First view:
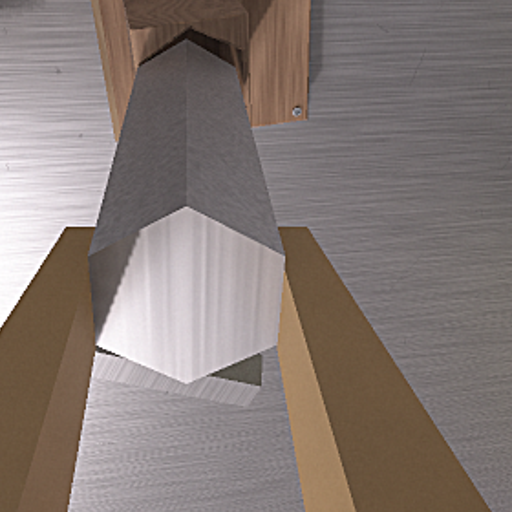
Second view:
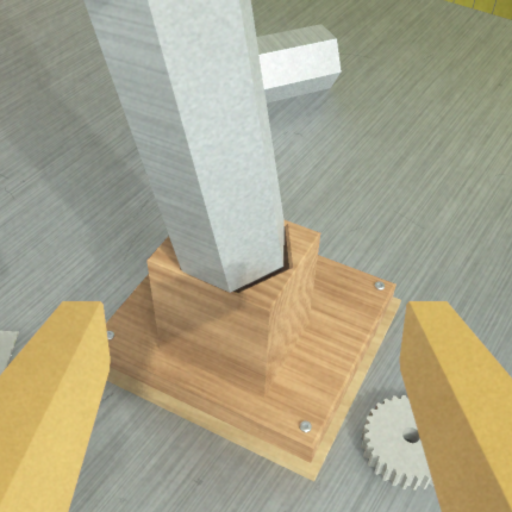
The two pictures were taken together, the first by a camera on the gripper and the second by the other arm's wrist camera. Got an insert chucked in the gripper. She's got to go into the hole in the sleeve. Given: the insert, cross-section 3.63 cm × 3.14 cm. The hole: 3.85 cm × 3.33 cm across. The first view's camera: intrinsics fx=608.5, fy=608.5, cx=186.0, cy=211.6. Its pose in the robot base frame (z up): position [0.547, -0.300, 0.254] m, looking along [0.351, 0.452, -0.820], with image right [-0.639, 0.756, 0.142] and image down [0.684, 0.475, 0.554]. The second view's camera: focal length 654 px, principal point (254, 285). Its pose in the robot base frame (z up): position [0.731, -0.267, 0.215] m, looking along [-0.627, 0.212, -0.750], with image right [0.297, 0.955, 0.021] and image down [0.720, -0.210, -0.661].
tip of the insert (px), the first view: (186, 94)
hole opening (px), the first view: (194, 86)
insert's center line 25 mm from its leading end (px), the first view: (186, 120)
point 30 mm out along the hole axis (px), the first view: (210, 125)
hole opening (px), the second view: (235, 245)
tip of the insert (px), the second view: (233, 246)
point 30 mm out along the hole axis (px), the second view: (235, 171)
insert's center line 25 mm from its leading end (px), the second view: (219, 189)
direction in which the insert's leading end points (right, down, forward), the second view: [0.14, 0.60, 0.79]
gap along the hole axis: 3.3 mm
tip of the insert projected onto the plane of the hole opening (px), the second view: (234, 253)
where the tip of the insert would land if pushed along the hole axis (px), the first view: (185, 90)
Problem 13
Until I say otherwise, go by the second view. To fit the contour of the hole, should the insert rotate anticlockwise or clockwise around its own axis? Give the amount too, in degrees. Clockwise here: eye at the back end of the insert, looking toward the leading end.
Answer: 5 degrees anticlockwise
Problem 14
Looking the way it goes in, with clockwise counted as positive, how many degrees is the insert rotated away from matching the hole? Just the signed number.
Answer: +5
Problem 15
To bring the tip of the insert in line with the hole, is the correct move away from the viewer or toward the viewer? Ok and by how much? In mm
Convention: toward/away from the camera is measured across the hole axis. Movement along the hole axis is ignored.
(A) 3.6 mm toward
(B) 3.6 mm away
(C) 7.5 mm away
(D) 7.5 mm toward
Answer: B
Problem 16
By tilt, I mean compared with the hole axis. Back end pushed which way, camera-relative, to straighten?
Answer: Away from the camera.
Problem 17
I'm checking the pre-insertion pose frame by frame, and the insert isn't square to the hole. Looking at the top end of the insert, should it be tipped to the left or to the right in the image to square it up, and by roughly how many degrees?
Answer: To the right, about 9°
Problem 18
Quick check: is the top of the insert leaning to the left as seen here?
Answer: Yes.
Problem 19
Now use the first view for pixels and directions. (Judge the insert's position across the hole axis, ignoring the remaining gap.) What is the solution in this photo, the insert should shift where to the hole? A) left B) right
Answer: B
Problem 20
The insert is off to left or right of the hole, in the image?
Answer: Left
